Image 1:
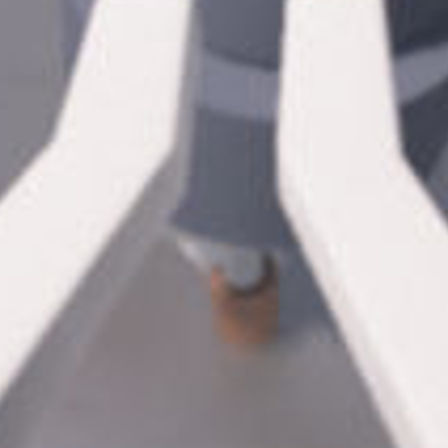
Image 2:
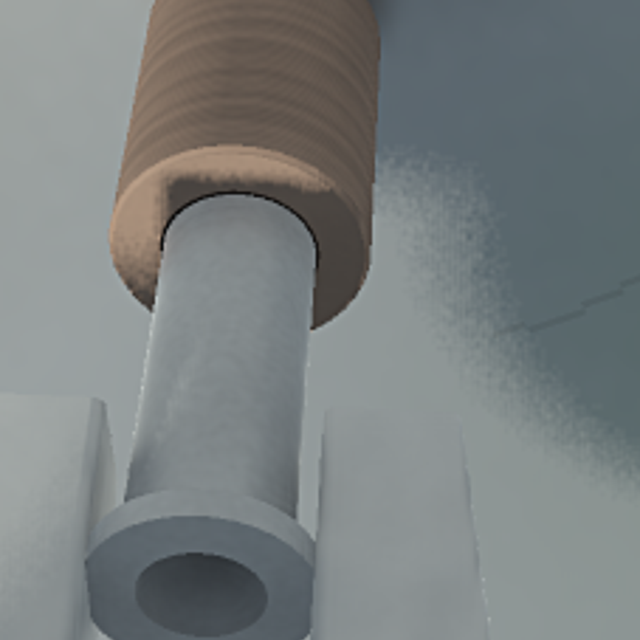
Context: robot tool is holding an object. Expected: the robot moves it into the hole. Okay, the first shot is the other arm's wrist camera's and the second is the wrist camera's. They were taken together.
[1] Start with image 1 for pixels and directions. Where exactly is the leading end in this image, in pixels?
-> [242, 270]
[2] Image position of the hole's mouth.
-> [242, 270]
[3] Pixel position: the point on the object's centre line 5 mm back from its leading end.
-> [241, 259]
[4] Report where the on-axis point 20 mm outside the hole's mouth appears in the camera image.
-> [239, 225]
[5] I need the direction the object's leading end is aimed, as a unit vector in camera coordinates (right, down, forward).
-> [-0.04, 0.74, 0.67]
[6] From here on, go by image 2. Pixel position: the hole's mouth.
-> [239, 252]
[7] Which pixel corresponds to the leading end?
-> [239, 253]
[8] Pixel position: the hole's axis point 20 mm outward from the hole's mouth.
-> [213, 471]
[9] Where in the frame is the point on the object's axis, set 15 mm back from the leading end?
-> [221, 413]
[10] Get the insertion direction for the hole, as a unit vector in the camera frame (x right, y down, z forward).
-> [0.01, -0.70, 0.71]
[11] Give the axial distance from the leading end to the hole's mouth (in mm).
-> 0.2
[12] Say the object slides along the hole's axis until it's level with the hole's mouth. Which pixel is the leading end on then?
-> [240, 251]
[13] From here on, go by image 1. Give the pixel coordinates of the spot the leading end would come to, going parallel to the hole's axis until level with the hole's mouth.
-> [242, 270]
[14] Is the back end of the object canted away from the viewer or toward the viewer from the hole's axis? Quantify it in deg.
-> 0°
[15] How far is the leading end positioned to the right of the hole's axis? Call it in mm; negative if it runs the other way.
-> 0.0
